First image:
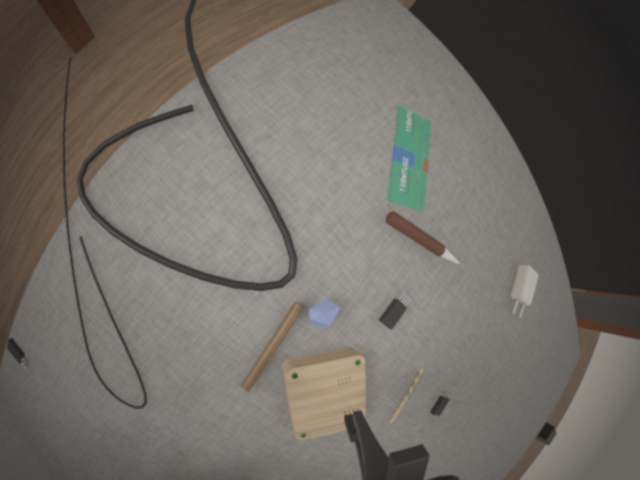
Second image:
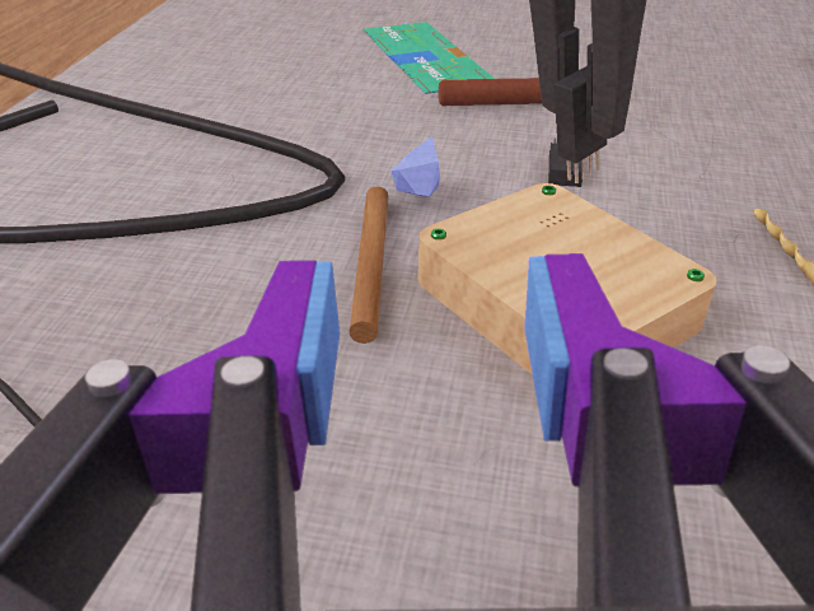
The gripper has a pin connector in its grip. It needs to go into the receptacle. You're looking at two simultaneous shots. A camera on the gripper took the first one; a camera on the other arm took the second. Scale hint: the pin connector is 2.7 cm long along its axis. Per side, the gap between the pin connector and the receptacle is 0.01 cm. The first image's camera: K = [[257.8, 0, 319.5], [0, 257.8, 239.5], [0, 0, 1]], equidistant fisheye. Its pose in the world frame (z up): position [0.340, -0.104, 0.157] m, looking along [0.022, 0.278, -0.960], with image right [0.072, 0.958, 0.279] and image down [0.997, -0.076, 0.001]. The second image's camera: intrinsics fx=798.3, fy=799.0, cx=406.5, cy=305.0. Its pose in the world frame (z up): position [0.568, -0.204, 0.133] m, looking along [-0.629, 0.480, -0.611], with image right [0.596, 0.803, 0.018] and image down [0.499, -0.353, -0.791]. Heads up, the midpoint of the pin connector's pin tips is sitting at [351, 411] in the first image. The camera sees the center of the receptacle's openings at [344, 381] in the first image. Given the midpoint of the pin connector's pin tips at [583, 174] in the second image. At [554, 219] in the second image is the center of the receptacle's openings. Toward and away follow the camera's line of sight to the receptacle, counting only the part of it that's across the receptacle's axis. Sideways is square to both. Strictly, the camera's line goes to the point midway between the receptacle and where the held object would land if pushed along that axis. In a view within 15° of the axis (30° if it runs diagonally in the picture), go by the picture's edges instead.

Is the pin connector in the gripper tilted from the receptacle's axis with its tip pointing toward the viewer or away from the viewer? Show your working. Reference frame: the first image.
Tip at [351, 411]
10 mm back along its center line: [354, 420]
If it were straight, that would be at [357, 420]
The difference has a component of 1.7 px toward the viewer
At about 1.12 px/mm, that's 1.7 / 1.12 = 1.5 mm
Its back end leans asin(1.5 / 10) = 9° that way, so its tip points away from the viewer
Answer: Away
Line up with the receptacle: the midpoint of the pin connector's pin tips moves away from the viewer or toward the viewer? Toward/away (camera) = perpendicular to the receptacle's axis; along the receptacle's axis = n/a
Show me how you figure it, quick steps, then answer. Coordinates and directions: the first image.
The first image: tip at [351, 411], receptacle at [344, 381]
The second image: tip at [583, 174], receptacle at [554, 219]
Let g be the gap along the axis, d the offset away from the first image's camera, and s the offset to the right in the first image
s ≈ -8.0 mm
In the first image it looks 18.5 mm out along the axis: 0.61 g + 0.79 d + 0.03 s = 18.5
In the second image it looks 12.5 mm out along the axis: 0.86 g - 0.13 d + 0.49 s = 12.5
Solving: g = 20.3 mm, d = 8.0 mm
Answer: Toward
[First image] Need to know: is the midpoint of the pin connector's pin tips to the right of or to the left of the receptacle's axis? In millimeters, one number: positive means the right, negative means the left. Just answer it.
-8.0
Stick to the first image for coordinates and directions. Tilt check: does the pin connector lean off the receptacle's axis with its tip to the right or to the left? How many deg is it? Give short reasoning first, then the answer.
Tip at [351, 411]
10 mm back along its center line: [354, 420]
If it were straight, that would be at [357, 420]
The difference has a component of 2.3 px to the left
At about 1.71 px/mm, that's 2.3 / 1.71 = 1.3 mm
Its back end leans asin(1.3 / 10) = 7° that way, so its tip points to the right
Answer: 7° right
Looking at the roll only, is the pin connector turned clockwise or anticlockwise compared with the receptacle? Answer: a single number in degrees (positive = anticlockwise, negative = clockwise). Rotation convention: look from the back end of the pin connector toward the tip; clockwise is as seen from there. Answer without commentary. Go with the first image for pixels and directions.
0
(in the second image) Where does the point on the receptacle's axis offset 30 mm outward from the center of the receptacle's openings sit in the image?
[569, 121]
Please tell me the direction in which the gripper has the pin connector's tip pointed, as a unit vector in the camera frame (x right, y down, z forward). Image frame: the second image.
[0.18, 0.75, 0.64]
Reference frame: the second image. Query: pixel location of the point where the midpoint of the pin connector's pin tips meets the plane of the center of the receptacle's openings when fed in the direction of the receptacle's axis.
[572, 240]
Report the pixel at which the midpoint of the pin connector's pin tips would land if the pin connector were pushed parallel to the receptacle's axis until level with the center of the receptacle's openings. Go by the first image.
[339, 394]
